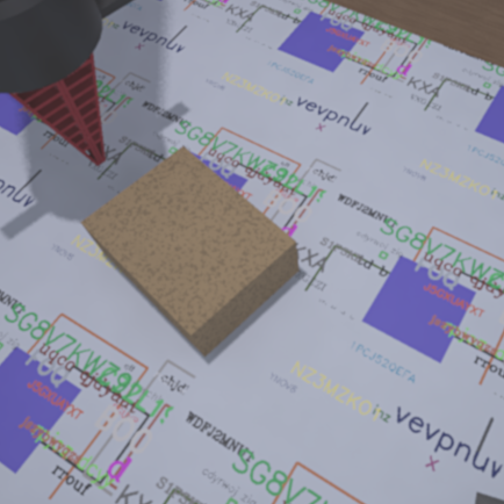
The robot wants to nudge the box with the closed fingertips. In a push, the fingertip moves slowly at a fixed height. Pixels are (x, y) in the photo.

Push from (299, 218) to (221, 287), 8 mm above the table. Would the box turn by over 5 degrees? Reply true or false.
true
